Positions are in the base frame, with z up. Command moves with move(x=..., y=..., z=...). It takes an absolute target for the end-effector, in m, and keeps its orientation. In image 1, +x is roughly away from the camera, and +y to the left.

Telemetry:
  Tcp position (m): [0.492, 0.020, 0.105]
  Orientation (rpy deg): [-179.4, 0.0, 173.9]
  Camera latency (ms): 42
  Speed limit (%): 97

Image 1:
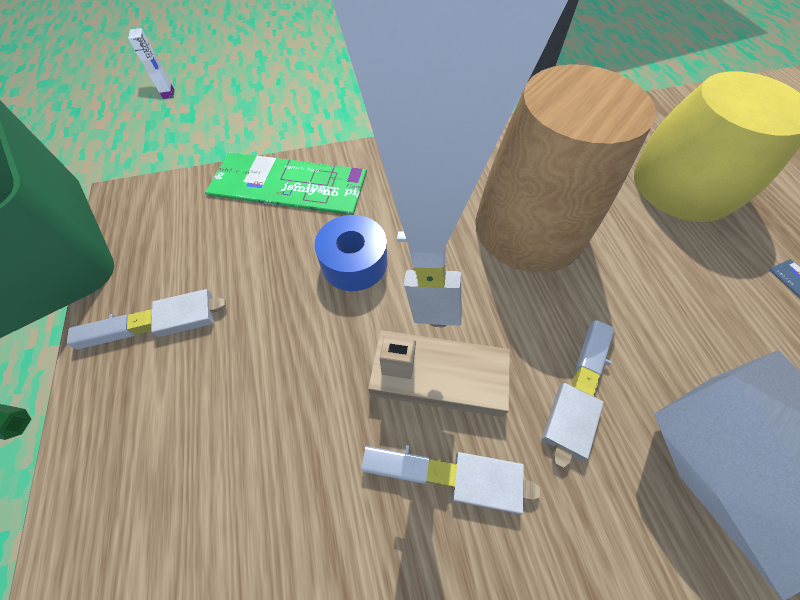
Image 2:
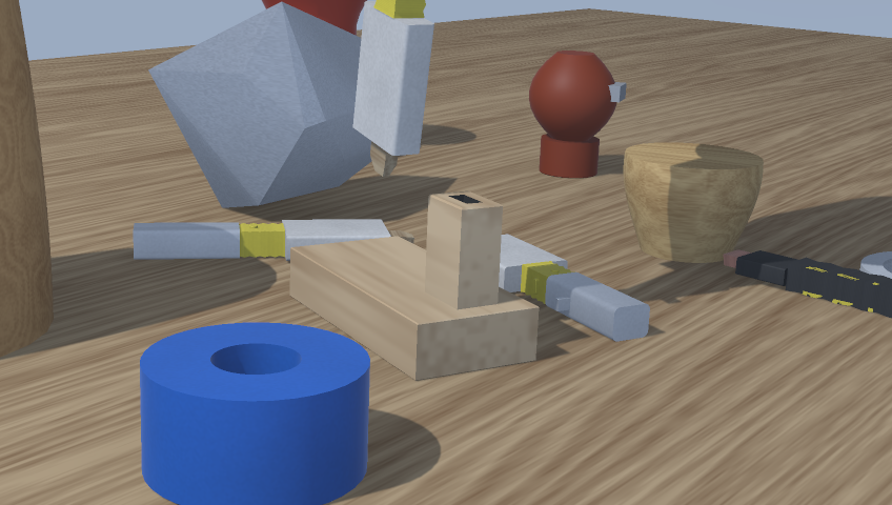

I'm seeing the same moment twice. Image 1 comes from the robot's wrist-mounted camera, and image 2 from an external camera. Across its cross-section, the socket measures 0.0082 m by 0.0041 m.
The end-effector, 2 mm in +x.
move(x=0.494, y=0.020, z=0.105)
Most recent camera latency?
42 ms
